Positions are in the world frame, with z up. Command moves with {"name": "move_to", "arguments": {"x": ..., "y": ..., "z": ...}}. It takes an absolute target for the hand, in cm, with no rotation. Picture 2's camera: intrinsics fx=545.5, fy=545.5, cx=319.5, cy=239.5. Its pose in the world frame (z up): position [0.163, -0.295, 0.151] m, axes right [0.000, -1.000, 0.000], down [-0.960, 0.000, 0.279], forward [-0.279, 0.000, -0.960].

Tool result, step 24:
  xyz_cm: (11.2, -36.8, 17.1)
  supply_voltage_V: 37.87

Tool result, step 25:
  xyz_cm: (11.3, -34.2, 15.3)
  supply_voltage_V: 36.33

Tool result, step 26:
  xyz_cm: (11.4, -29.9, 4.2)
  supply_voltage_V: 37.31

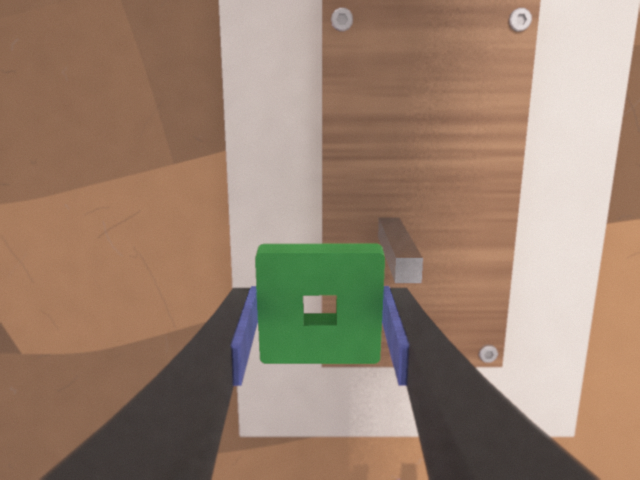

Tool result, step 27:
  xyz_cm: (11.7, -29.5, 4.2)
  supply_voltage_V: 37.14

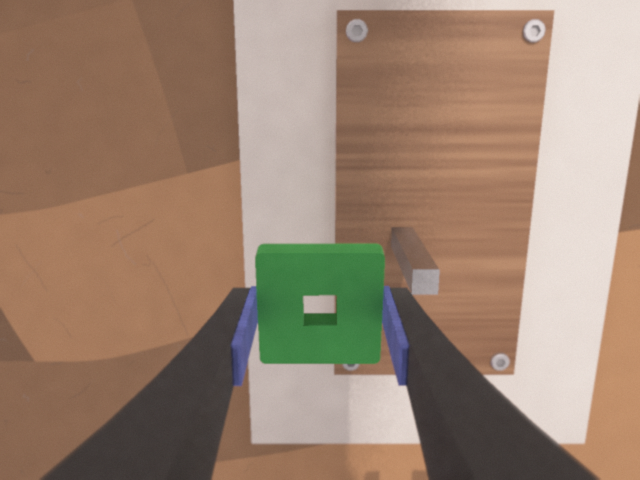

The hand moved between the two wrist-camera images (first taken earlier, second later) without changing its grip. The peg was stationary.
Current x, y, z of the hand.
(11.7, -29.5, 4.2)

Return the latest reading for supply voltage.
37.14 V

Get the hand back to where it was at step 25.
{"name": "move_to", "arguments": {"x": 11.3, "y": -34.2, "z": 15.3}}

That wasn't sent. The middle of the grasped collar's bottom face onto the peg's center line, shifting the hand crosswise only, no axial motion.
{"name": "move_to", "arguments": {"x": 11.7, "y": -32.0, "z": 4.2}}
